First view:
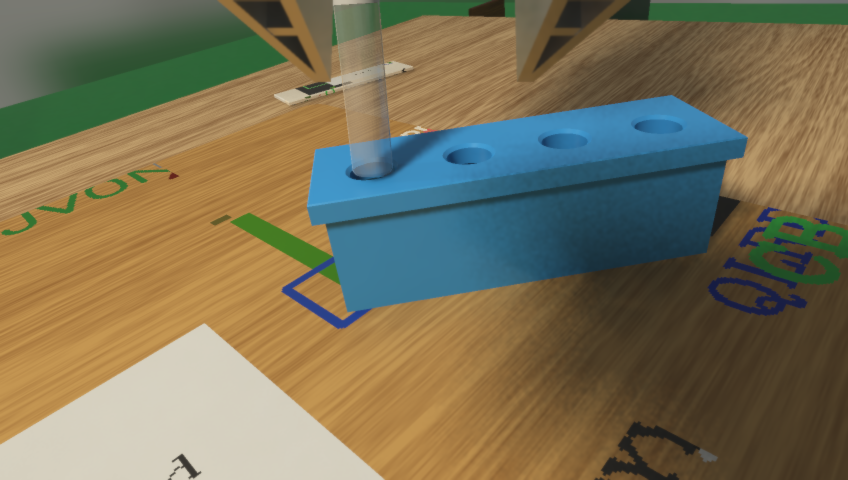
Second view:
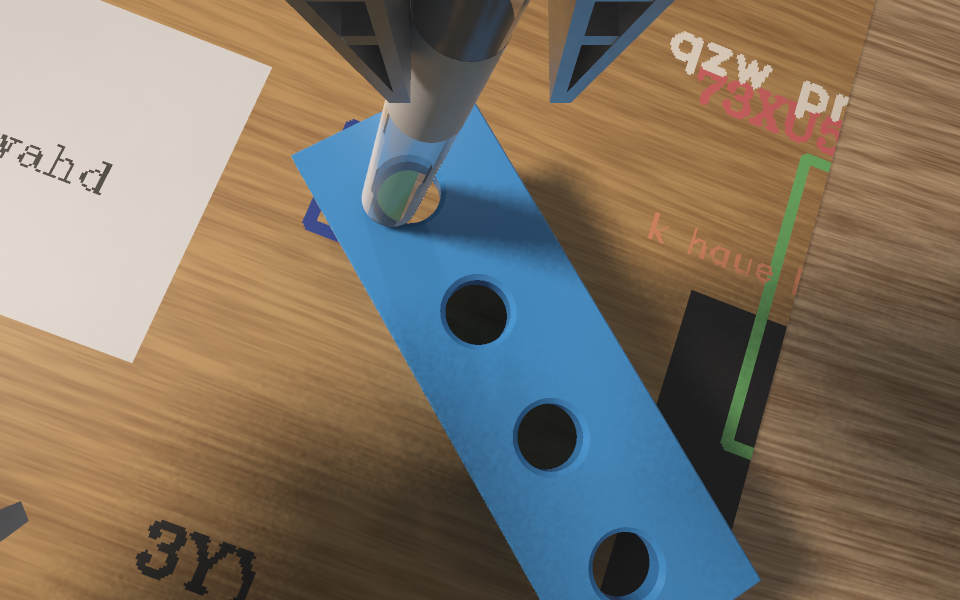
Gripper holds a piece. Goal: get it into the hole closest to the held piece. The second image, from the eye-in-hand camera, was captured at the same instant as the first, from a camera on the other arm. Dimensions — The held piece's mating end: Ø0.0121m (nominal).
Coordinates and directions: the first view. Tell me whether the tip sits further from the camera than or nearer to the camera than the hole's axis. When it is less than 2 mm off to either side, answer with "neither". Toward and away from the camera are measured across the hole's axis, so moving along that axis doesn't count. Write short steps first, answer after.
The first view: tip at (373, 171), hole at (371, 168)
The second view: tip at (389, 200), hole at (408, 190)
Let g be the gap along the axis, d the offset away from the first view's camera, and s the offset to the right in the first view
s ≈ 0.2 mm
In the first view it looks -1.0 mm out along the axis: 0.91 g + 0.4 d = -1.0
In the second view it looks -4.0 mm across the axis (right is positive): 0.86 d + 0.51 s = -4.0
Solving: g = 1.0 mm, d = -4.8 mm
=> Nearer
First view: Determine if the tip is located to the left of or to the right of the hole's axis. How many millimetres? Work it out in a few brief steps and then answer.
Tip at (373, 171), hole at (371, 168)
Gap along the axis ≈ 1.0 mm
Pushed straight in, it lands at (373, 174)
Its miss has a component of 0.8 px to the right
Scale that way ≈ 3.32 px/mm
Offset = 0.8 / 3.32 = 0.2 mm
=> 0.2 mm right
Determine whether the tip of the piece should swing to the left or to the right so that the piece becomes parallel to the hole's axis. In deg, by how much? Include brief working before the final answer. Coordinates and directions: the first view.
Tip at (373, 171)
30 mm back along its center line: (362, 66)
If it were straight, that would be at (354, 69)
The difference has a component of 8.5 px to the right
At about 3.71 px/mm, that's 8.5 / 3.71 = 2.3 mm
Its top leans asin(2.3 / 30) = 4° that way, so its tip points to the left
=> 4° right
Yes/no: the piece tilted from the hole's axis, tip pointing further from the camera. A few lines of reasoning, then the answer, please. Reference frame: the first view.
If it were straight, the piece would be seen about 66° from end-on
It's seen about 74° from end-on
Its top leans 74 - 66 = 8° further from the camera, so its tip points nearer to the camera
=> No
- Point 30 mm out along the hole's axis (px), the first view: (353, 69)
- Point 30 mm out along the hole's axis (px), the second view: (407, 132)
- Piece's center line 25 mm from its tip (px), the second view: (407, 156)
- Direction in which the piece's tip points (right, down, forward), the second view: [-0.25, 0.17, 0.95]
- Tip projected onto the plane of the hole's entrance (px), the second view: (389, 202)
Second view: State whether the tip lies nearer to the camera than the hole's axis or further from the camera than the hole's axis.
Nearer
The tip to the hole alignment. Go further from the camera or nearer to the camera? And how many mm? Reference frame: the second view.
2.5 mm further
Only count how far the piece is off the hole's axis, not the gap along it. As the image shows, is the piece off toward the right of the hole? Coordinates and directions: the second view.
No
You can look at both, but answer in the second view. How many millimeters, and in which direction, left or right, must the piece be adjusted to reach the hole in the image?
4.1 mm, right
